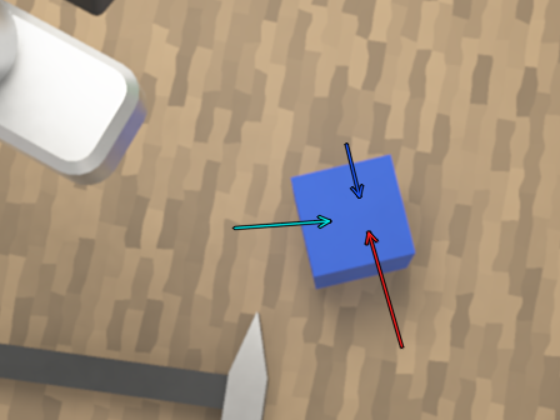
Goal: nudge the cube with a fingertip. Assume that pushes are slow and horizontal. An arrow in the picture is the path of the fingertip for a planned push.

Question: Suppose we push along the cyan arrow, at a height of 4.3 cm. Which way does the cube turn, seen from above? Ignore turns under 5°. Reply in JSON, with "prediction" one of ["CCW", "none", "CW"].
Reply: {"prediction": "none"}
